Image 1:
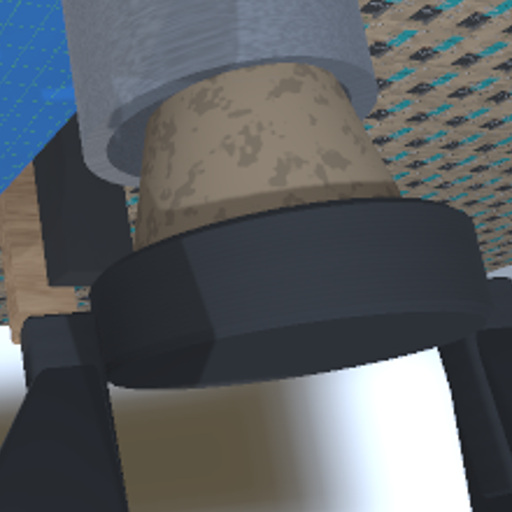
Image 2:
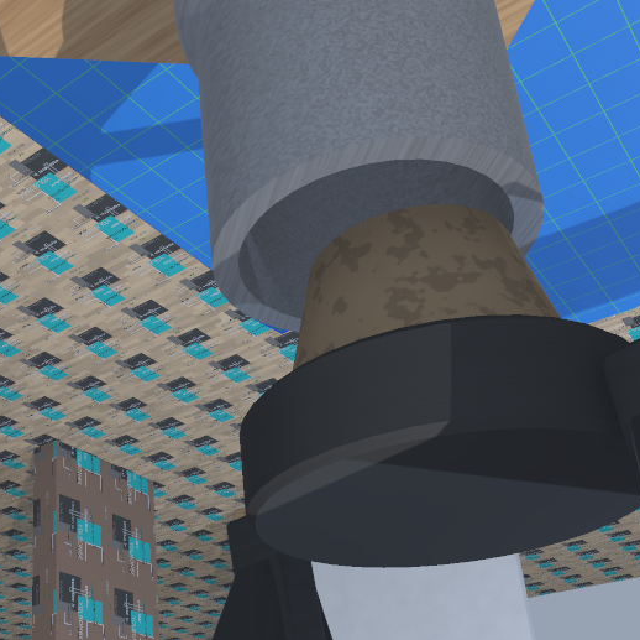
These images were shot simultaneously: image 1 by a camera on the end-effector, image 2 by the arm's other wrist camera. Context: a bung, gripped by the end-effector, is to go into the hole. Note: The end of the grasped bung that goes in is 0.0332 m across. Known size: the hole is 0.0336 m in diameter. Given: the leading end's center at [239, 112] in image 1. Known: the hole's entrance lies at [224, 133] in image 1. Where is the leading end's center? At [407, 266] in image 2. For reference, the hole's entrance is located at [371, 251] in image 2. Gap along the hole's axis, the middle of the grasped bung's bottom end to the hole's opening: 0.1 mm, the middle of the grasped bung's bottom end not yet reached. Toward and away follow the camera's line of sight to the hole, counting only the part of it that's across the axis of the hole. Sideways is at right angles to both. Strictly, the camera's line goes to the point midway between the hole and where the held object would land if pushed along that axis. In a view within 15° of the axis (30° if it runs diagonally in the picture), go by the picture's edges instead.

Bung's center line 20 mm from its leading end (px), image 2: [431, 405]
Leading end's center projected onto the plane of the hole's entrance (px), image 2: [407, 265]
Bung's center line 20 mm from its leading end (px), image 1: [266, 254]

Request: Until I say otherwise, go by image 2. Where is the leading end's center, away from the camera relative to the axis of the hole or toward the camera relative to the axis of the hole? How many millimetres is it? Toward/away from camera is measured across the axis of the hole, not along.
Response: 5.0 mm away
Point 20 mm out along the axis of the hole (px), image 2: [393, 392]

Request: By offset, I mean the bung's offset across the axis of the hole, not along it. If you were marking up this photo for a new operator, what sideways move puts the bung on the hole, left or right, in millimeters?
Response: Left, 4.0 mm

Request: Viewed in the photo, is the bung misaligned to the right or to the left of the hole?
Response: Right
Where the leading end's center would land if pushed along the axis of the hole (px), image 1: [239, 111]
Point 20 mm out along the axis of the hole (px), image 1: [249, 268]
